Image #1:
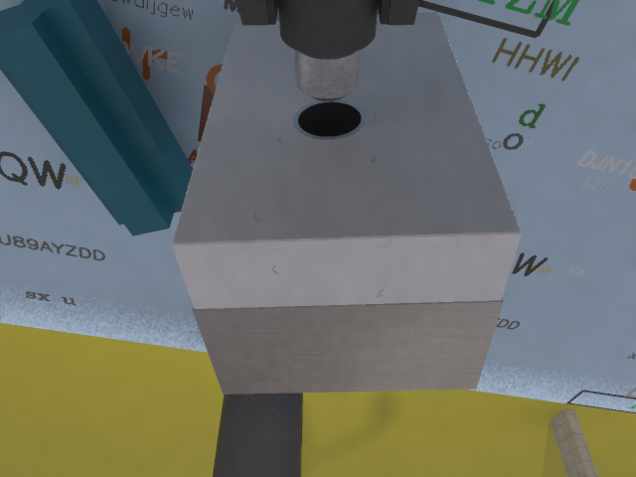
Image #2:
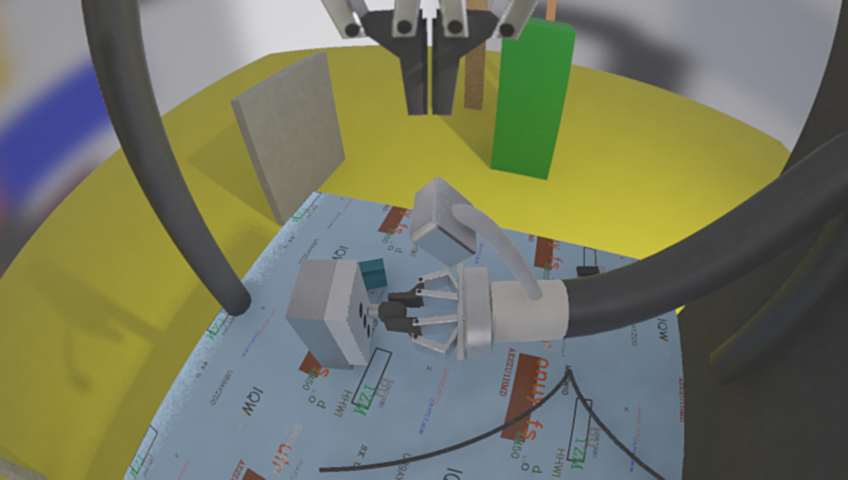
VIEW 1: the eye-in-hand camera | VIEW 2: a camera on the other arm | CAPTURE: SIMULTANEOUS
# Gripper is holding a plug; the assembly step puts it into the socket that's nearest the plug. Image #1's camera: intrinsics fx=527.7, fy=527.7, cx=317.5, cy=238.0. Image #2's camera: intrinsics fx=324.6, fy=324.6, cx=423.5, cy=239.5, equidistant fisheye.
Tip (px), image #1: [327, 88]
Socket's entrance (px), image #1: [329, 118]
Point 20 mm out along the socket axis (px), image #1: [325, 38]
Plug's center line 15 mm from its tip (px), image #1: [327, 26]
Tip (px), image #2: [368, 311]
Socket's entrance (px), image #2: [360, 310]
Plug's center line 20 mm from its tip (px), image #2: [387, 311]
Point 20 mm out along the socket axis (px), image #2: [380, 310]
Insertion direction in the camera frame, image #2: [-1.00, 0.01, 0.04]
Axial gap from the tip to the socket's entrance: 7.1 mm
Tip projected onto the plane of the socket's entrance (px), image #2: [361, 311]
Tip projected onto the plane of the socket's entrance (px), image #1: [328, 115]
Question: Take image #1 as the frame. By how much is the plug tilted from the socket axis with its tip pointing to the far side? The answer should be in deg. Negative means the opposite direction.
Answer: +3
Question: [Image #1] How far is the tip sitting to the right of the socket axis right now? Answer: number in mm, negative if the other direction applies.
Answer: -0.1
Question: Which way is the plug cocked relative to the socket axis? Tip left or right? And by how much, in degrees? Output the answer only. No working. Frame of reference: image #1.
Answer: Left, 3°
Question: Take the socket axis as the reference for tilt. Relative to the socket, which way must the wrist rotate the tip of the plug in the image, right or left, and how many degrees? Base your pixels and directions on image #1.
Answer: Right, 3 degrees
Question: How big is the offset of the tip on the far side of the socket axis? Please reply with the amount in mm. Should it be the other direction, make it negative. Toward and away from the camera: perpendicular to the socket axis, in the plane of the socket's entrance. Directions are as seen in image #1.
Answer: +1.7
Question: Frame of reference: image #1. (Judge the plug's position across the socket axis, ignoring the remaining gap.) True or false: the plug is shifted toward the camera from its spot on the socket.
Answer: False
